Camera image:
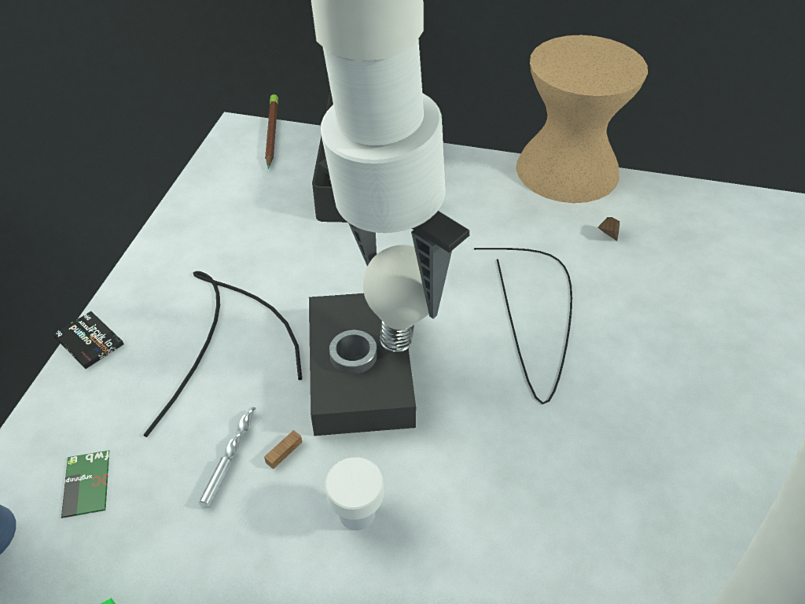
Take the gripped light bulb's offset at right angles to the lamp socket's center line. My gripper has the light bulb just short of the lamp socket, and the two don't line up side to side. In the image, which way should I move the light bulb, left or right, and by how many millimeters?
Left, 34.0 mm
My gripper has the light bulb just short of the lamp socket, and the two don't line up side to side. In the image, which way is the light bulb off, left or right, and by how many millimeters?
Right, 34.0 mm
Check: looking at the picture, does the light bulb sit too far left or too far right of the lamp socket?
Too far right
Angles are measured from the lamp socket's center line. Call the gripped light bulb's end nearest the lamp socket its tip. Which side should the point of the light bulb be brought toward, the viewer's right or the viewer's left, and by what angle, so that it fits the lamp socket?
The viewer's right, 6°
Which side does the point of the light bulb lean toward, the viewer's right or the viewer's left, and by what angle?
The viewer's left, 6°
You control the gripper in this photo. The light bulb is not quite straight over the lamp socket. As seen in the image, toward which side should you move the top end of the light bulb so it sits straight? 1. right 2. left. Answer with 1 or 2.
2
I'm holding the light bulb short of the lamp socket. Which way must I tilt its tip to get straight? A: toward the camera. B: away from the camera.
B
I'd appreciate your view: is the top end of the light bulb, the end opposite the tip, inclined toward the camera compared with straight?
No
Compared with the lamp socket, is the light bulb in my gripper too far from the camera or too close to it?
It's too far from the camera.
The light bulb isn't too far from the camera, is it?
Yes, it is.
